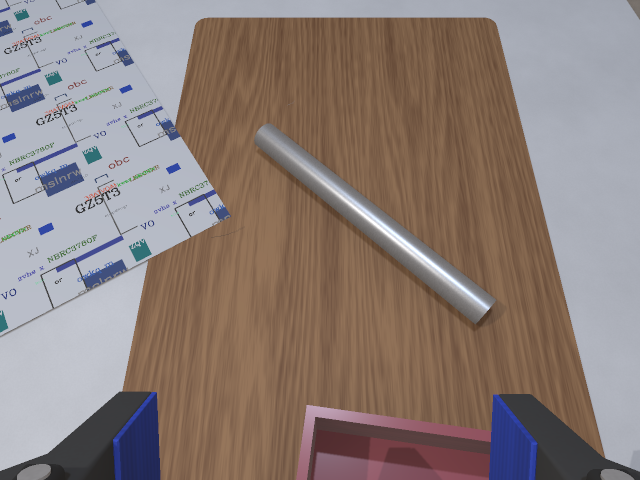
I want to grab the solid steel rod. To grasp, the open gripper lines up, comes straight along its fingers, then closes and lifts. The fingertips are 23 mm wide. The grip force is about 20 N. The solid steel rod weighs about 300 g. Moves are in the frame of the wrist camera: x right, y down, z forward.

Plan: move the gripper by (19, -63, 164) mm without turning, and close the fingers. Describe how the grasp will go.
It slips out of the fingers as they lift.

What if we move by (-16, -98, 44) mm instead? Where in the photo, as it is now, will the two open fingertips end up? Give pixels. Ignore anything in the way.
(155, 81) and (391, 81)

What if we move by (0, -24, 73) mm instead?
(223, 298) and (422, 299)

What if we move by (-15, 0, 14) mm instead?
(120, 416) and (414, 418)

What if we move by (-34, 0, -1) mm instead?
(11, 440) and (344, 442)

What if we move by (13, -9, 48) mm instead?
(245, 350) and (475, 352)
